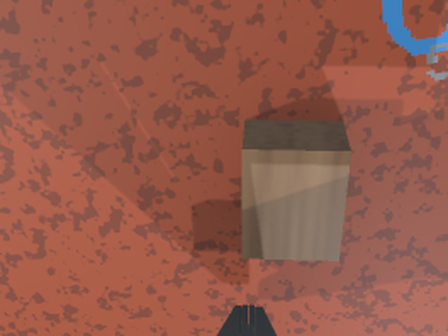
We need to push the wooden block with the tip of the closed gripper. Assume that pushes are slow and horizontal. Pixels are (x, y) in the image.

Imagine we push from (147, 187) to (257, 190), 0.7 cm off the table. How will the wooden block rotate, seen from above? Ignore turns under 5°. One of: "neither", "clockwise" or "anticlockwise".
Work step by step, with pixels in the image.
In the image, it goes mostly right.
The center of mass is at (292, 190).
The push's line passes through the center of mass.
Pushing right, through the center of mass, slides it with almost no turn.
Answer: neither
